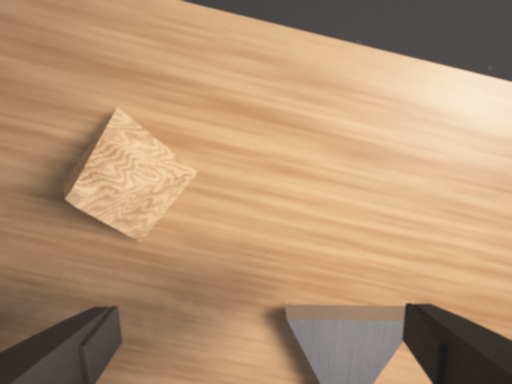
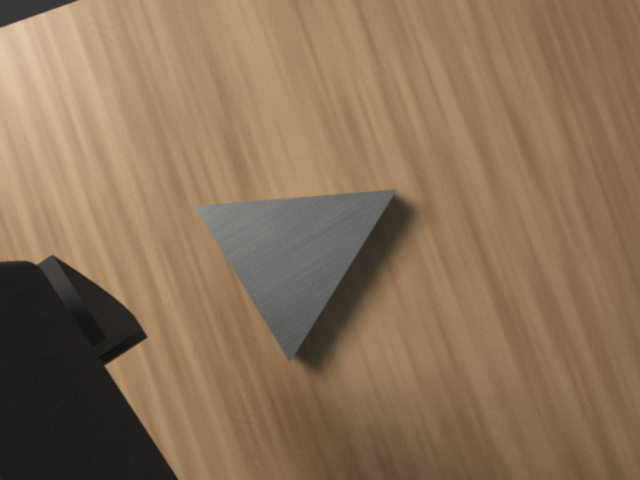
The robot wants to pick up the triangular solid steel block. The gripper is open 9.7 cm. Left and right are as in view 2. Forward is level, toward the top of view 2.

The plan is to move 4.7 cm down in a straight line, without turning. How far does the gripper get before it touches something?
All the way
